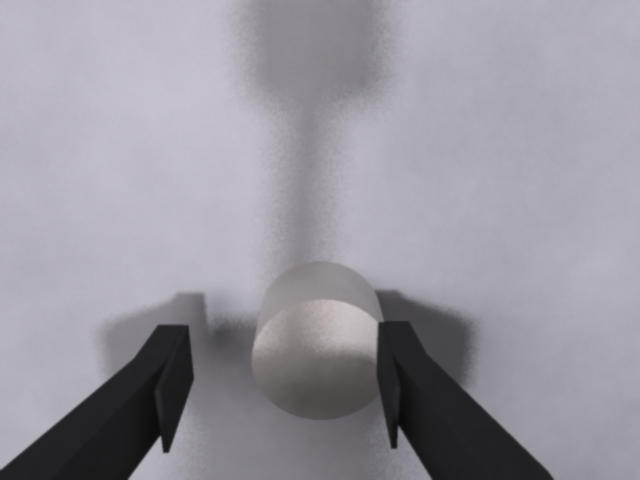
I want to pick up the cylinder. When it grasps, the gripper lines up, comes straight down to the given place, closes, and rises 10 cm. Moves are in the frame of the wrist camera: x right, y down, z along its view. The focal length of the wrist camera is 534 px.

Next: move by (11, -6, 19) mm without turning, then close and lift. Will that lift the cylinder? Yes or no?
Yes
